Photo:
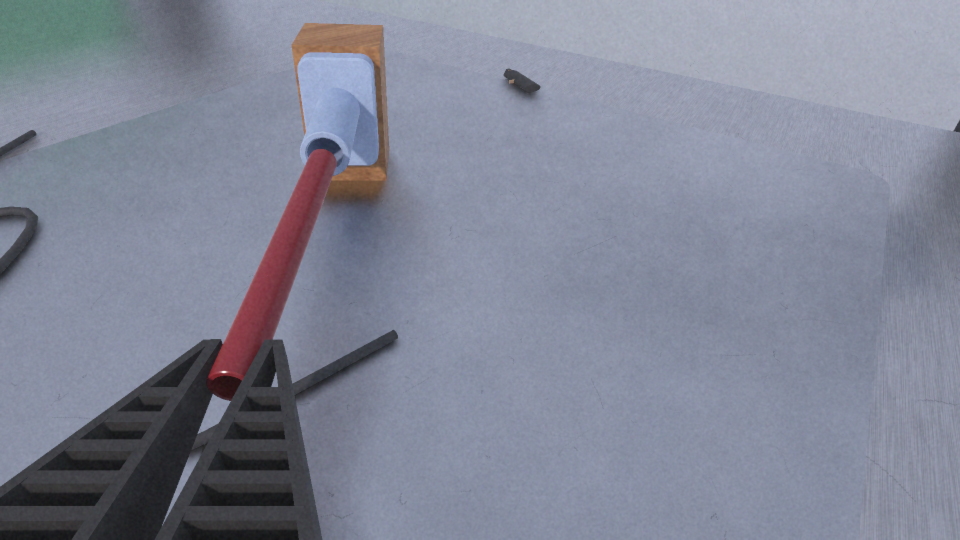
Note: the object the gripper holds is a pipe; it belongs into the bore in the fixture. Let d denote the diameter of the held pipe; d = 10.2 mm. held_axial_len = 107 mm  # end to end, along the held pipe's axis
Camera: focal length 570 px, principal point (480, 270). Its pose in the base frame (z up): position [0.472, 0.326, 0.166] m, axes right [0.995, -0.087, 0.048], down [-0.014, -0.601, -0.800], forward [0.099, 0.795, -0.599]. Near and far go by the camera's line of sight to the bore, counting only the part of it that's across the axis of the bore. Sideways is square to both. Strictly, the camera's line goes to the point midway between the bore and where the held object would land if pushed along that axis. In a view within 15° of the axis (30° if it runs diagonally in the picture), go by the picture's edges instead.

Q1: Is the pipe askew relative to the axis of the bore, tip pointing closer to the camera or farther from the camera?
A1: closer
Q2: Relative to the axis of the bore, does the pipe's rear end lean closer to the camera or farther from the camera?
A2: farther
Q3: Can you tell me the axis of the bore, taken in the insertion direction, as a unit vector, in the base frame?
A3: [0.00, 1.00, 0.00]
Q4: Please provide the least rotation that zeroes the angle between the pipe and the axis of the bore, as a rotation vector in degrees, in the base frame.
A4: [-1, 0, 4]
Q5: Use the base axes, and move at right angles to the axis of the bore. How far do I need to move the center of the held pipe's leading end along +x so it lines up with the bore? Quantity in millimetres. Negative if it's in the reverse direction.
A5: -0.3
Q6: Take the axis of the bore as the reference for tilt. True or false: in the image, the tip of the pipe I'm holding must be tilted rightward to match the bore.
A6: False
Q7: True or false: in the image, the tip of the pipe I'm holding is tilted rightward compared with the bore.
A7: True
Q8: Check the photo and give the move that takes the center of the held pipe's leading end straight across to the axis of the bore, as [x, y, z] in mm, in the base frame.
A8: [-0.3, 0.0, -1.0]
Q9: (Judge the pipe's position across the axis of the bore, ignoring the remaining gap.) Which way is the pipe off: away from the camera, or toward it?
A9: toward
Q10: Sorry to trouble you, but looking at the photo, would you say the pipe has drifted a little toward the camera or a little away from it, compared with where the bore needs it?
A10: toward
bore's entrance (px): (324, 155)
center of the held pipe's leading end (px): (322, 161)
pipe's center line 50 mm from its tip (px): (290, 239)
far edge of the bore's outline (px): (320, 169)
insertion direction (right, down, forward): [-0.09, -0.60, 0.79]
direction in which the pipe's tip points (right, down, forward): [-0.02, -0.62, 0.79]
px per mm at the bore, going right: 2.8
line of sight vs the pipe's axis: 30°
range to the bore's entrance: 22.9 cm
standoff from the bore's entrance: 7.5 mm
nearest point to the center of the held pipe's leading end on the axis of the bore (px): (322, 164)
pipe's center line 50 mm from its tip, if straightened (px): (300, 236)
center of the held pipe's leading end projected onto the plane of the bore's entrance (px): (325, 152)
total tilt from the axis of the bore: 4°
